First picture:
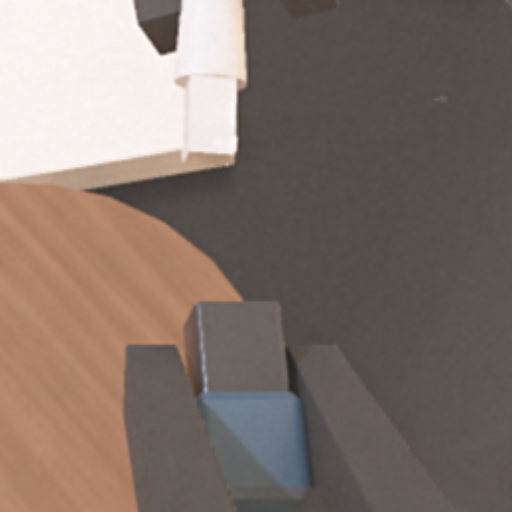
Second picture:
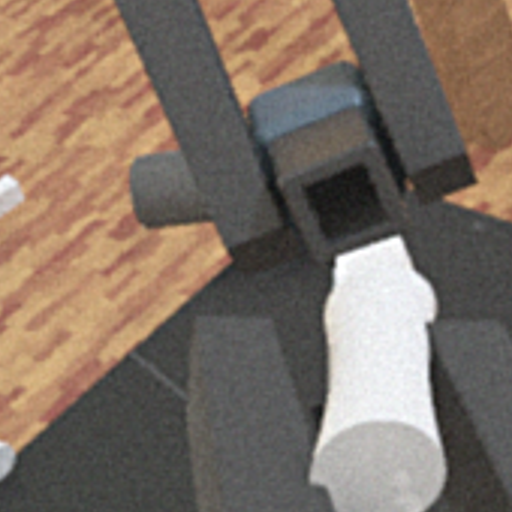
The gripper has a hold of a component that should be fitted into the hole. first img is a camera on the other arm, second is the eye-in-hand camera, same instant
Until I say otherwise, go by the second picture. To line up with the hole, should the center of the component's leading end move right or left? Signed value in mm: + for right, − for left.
-1.0
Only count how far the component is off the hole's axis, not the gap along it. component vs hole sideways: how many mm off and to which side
1.0 mm, right
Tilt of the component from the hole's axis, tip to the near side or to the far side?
Far side
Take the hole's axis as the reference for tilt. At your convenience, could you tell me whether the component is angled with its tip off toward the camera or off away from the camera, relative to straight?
Away
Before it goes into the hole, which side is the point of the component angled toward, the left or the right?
It's angled toward the right.
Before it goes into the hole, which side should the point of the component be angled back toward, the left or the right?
It should be angled back toward the left.
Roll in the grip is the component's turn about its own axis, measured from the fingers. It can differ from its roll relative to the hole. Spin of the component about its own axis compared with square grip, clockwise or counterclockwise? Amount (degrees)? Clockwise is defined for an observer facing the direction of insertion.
Counterclockwise, 24°
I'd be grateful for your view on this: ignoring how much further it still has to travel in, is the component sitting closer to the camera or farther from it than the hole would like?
closer
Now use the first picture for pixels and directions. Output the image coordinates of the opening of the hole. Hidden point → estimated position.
(230, 313)
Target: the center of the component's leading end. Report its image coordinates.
(208, 158)
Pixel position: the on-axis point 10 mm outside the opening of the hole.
(222, 238)
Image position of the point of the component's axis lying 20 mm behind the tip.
(211, 16)
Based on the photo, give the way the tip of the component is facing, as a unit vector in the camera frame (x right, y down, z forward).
[-0.09, 0.94, -0.33]
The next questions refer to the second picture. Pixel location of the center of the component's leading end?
(380, 276)
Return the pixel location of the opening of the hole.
(345, 205)
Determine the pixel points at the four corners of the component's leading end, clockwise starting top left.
(337, 257), (399, 235), (424, 295), (361, 316)
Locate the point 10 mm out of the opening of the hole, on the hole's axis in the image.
(357, 242)
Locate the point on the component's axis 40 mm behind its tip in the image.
(378, 430)
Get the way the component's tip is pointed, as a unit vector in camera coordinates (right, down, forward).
[0.19, -0.13, 0.97]
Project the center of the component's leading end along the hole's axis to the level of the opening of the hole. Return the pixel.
(352, 196)
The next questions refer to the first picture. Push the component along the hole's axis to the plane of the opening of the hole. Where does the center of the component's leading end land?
(222, 311)
